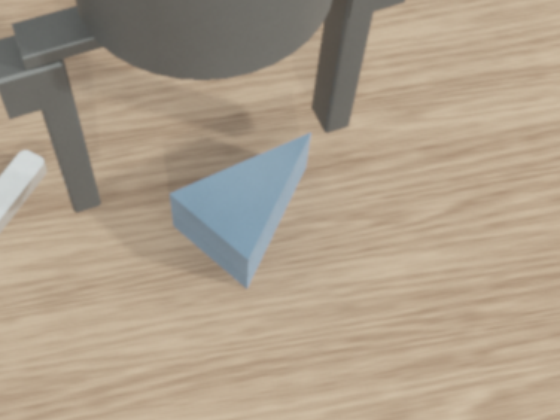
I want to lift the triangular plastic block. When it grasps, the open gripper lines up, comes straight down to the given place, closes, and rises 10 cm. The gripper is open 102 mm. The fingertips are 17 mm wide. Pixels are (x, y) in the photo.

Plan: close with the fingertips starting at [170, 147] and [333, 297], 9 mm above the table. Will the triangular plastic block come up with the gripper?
Yes.
